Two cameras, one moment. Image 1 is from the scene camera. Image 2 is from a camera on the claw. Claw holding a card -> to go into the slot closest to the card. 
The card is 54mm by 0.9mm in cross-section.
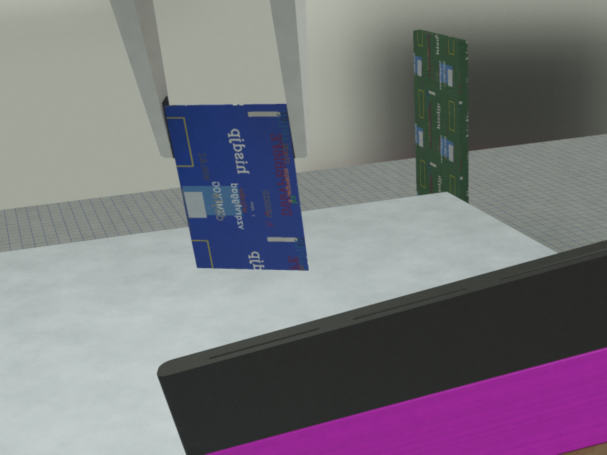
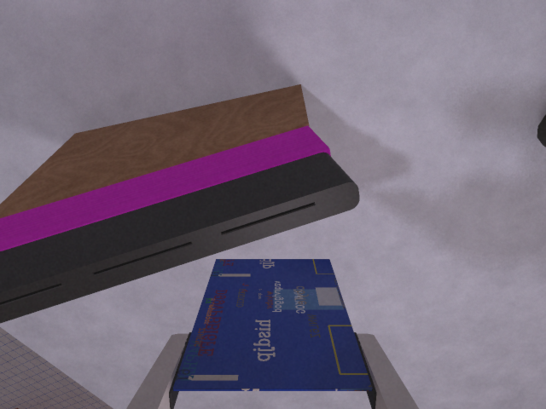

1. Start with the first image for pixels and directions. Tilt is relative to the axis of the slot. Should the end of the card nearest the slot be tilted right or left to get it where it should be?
right
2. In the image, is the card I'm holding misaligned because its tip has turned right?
No
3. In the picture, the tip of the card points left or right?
left
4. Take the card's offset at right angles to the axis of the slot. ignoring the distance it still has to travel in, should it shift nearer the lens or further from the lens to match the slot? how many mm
further from the lens, 3.3 mm
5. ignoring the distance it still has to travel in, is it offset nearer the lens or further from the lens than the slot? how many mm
nearer the lens, 3.3 mm
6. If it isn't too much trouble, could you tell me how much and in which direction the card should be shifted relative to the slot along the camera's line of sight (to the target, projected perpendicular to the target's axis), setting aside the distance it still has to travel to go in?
3.3 mm away from the camera
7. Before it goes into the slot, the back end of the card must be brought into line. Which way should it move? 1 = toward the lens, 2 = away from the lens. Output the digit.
2
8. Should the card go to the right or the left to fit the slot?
It should go to the left.
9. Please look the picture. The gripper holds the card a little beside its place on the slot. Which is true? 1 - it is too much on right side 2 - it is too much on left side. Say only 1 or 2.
1
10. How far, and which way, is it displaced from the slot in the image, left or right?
5.7 mm right
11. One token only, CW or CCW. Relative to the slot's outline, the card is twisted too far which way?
CW
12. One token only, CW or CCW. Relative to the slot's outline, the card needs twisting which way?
CCW
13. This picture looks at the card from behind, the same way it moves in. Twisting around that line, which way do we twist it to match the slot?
Counterclockwise.
